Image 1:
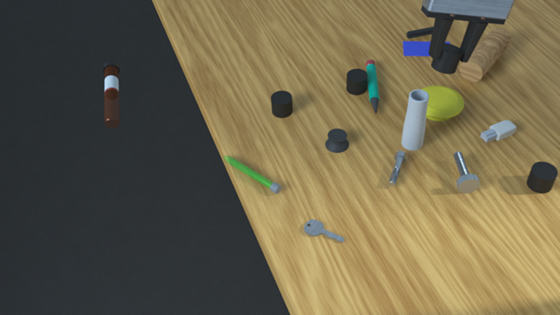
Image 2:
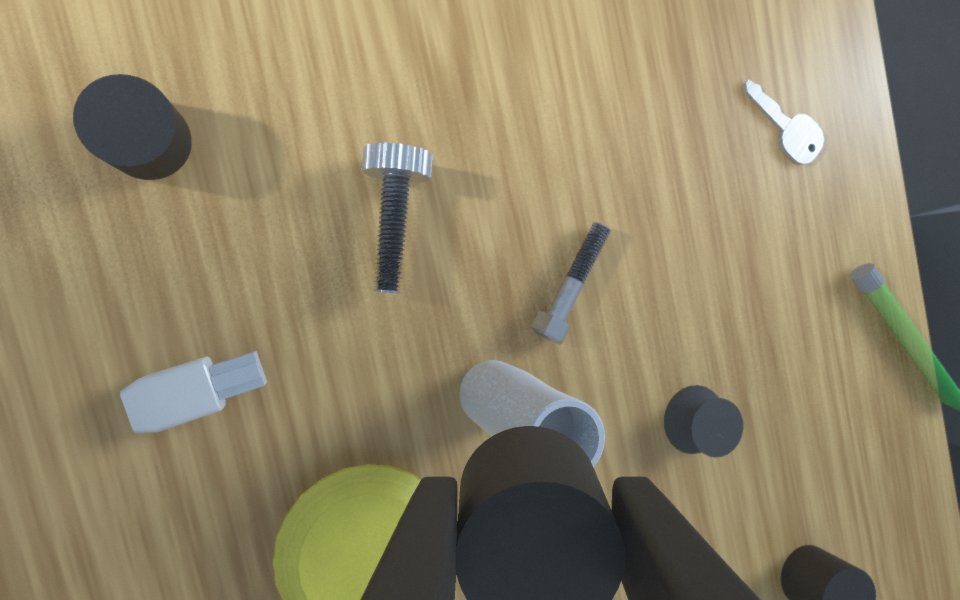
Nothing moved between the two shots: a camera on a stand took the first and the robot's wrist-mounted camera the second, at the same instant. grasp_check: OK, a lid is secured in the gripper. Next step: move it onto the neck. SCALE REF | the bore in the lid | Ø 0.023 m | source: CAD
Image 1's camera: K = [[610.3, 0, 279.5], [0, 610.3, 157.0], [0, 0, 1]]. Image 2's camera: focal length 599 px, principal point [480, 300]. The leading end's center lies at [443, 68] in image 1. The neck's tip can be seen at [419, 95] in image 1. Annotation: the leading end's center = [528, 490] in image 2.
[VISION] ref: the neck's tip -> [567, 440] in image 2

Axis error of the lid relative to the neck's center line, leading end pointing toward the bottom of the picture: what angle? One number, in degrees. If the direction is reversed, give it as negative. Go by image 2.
-9
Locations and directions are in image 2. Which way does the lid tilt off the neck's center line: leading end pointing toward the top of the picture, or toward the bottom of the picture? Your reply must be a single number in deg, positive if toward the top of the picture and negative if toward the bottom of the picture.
9
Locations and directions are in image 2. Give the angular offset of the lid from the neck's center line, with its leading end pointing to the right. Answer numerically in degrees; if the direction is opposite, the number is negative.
14
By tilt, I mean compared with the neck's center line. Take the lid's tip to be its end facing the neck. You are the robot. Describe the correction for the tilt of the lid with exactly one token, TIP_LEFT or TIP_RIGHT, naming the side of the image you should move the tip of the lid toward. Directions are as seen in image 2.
TIP_LEFT
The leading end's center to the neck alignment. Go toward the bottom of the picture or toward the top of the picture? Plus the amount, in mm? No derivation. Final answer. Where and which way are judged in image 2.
0.1 mm up
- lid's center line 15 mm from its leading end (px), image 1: [447, 55]
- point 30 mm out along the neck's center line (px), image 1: [422, 74]
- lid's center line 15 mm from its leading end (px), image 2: [535, 532]
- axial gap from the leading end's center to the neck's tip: 34.4 mm
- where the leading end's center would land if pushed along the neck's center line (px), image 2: [484, 446]
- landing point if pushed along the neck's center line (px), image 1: [438, 92]
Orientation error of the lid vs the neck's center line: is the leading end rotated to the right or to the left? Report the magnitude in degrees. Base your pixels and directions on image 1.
9° left
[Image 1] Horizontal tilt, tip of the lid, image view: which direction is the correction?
Right
